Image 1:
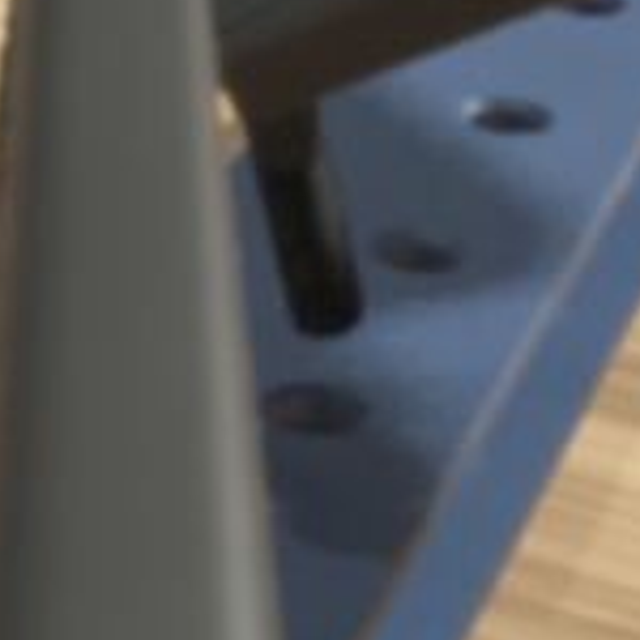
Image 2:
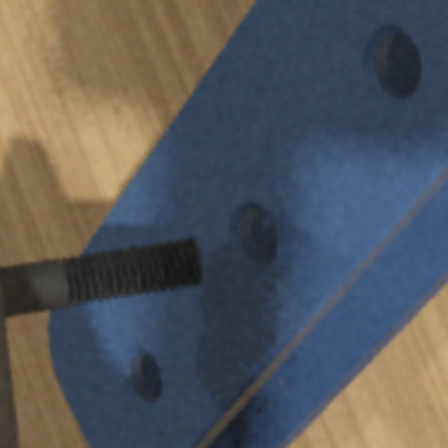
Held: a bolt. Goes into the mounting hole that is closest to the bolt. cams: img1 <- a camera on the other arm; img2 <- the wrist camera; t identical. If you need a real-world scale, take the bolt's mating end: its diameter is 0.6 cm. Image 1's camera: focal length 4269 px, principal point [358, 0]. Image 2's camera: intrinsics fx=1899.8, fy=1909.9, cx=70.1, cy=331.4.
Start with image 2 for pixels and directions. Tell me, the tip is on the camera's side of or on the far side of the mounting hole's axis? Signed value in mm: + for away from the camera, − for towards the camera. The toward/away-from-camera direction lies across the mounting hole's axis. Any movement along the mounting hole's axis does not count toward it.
0.7
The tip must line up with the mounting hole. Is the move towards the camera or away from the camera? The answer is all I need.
Towards
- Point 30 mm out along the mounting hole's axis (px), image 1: [347, 50]
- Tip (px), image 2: [195, 261]
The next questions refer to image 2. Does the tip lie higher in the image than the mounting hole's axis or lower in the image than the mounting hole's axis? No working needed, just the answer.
Lower
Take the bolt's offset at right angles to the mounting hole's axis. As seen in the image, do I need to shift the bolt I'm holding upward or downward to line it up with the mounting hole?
upward
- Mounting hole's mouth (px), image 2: [253, 238]
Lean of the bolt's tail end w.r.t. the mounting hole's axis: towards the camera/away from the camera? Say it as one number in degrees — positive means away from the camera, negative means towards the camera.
20
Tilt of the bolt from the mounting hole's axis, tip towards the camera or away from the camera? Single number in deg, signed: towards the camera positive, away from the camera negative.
20
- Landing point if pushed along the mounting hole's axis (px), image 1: [319, 417]
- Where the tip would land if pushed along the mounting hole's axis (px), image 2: [251, 249]
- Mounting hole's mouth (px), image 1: [313, 409]
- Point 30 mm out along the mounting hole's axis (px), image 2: [45, 280]
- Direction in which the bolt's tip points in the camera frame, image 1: [0.18, 0.81, 0.56]
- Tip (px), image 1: [328, 317]
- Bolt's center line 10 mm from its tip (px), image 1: [304, 214]
